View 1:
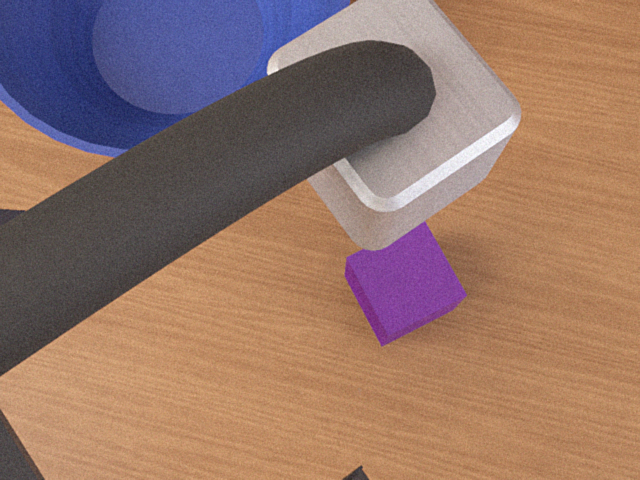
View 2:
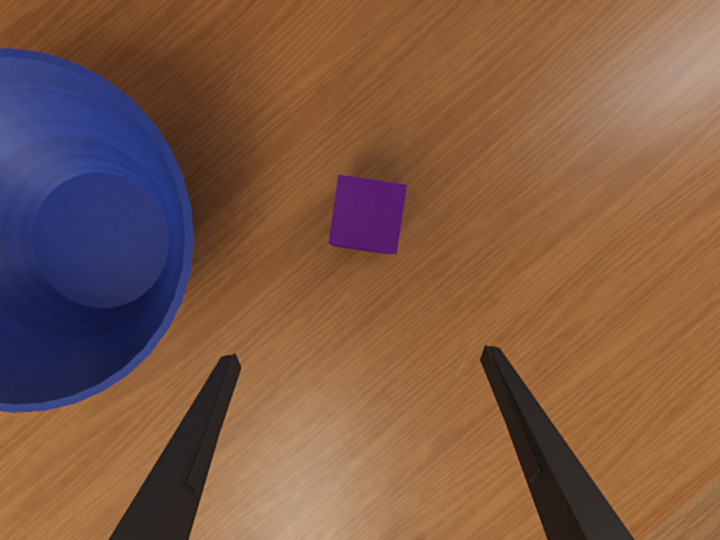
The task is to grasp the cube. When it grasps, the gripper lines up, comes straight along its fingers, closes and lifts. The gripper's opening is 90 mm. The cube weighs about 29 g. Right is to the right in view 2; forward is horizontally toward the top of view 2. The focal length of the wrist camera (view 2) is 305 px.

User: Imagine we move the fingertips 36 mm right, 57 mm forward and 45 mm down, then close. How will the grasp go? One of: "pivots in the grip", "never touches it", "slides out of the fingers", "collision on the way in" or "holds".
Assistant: collision on the way in

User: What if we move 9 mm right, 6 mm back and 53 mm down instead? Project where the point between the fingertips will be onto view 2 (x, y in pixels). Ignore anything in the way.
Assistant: [376, 336]

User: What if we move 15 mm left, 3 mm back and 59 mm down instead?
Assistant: [332, 327]

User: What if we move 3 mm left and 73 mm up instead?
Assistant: [345, 531]
